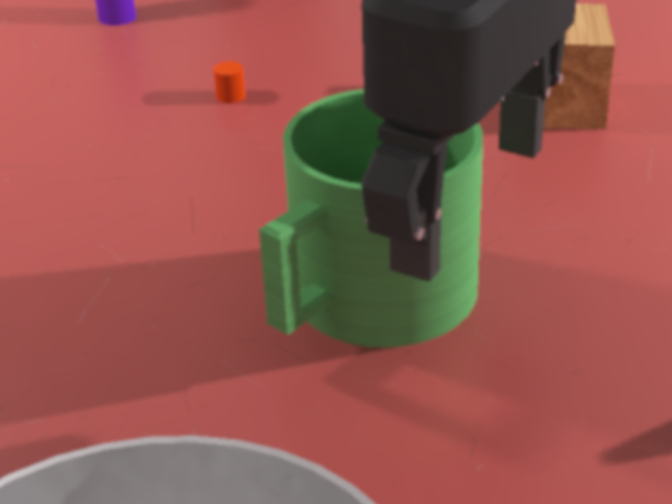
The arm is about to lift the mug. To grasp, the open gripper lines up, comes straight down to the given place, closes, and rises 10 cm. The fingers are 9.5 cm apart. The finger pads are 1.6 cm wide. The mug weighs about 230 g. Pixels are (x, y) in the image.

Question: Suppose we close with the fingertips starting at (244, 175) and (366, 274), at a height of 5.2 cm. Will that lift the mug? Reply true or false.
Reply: true
